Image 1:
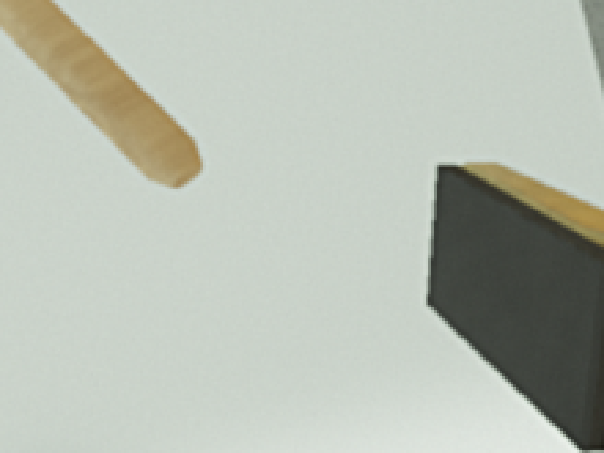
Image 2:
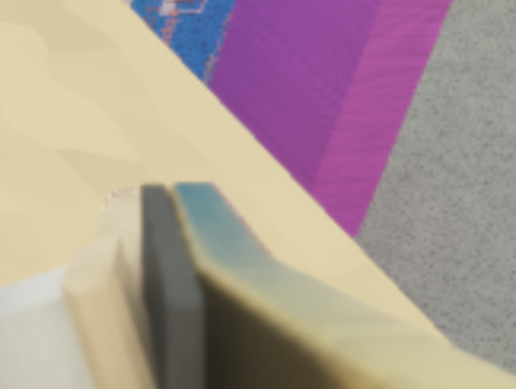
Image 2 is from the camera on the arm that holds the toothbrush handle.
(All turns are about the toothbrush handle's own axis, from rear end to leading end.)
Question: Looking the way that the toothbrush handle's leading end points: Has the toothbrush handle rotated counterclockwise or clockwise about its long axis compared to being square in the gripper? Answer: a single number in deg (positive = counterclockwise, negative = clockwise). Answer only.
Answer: 18

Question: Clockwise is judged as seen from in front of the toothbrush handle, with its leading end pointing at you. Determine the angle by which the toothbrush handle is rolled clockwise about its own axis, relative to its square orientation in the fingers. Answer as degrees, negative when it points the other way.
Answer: 18

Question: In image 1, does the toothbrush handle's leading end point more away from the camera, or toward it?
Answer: Toward

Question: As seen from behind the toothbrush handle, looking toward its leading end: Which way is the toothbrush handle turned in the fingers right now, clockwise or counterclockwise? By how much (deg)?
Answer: Counterclockwise, 18 deg
